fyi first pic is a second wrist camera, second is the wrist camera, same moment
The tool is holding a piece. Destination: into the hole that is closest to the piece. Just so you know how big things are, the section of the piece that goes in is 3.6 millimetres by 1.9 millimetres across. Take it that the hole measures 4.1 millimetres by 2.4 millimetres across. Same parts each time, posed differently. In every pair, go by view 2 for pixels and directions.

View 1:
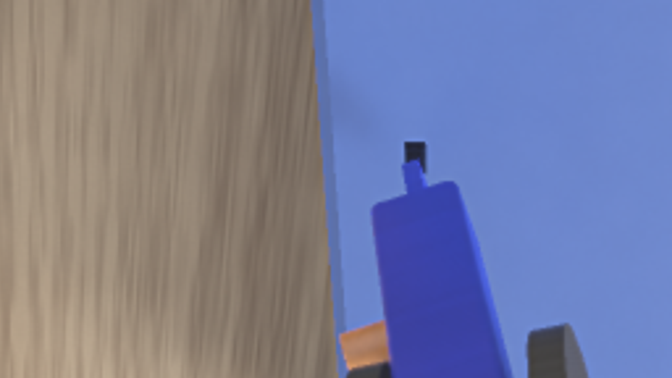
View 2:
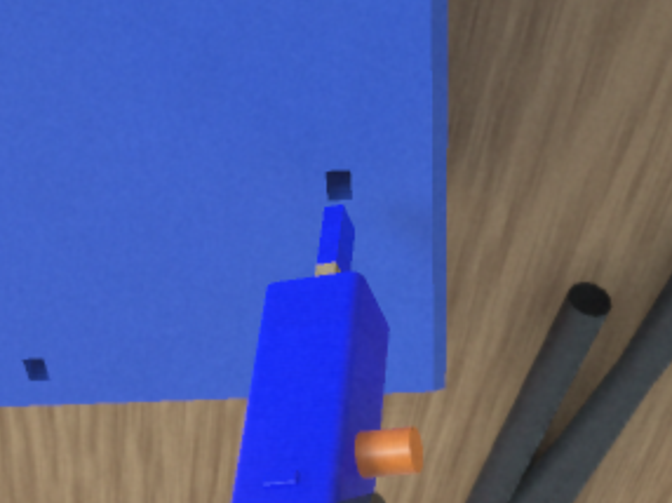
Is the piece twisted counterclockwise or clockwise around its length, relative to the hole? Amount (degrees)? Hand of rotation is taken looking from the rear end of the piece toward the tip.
counterclockwise, 15.8°

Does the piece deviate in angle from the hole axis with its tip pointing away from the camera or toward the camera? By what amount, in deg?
toward, 0.2°

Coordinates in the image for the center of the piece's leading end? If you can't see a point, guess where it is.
(340, 217)

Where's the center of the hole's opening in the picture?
(339, 185)

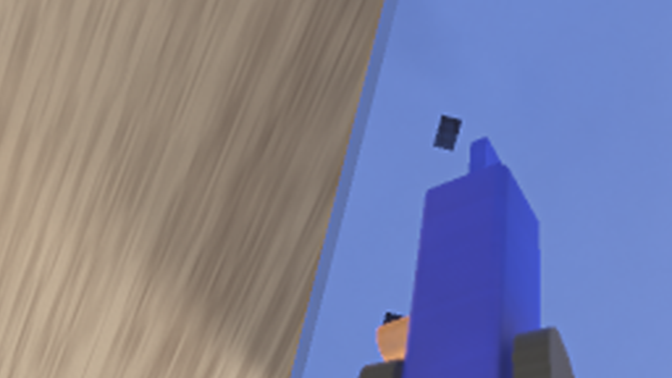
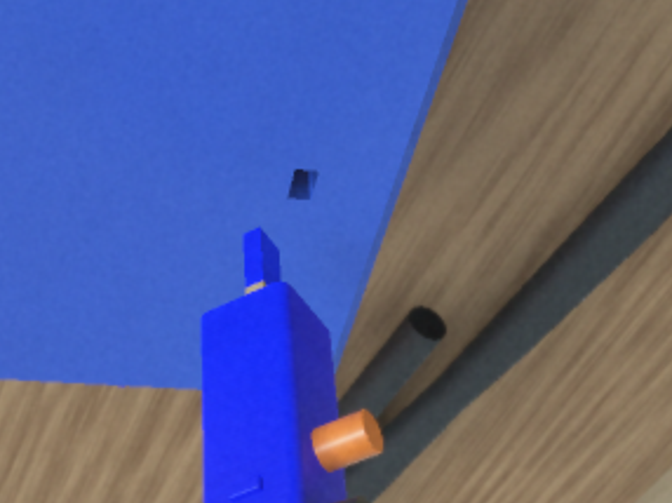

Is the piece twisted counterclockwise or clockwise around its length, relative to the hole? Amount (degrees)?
counterclockwise, 40.5°

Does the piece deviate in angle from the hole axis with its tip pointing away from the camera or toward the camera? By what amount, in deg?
away, 3.9°

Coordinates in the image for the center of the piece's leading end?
(261, 241)

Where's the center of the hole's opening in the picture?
(302, 184)
